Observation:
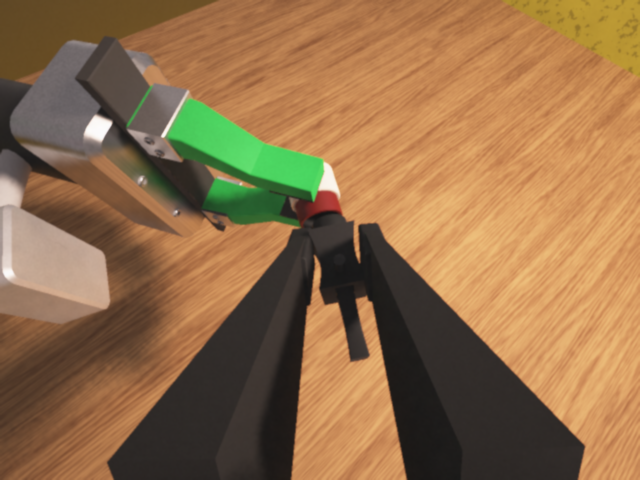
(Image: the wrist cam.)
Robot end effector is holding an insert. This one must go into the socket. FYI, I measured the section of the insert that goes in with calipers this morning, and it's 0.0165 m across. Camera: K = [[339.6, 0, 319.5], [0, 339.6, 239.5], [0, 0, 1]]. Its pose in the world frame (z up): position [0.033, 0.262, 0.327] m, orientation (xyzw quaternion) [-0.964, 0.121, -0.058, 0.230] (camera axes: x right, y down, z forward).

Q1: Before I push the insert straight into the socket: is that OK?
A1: Not yet. Swing the insert's rear end 4 deg to the right, pivoting on its tip. Move the insert 3 mm to the left. Then slide it straight in.
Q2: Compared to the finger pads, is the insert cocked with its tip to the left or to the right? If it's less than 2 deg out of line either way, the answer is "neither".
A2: left
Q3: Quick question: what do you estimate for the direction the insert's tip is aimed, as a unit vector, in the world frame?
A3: [0.07, 1.00, 0.06]
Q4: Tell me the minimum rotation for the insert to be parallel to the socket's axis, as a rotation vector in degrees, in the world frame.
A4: [0, 0, 4]
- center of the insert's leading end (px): x=328, y=222
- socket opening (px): x=321, y=220
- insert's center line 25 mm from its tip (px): x=339, y=271
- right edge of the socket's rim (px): x=339, y=215
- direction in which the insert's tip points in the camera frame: [-0.19, -0.90, 0.38]
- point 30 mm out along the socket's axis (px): x=338, y=279
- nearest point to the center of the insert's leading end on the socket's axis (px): x=322, y=224
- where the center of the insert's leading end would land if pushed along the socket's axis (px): x=327, y=218
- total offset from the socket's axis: 3 mm
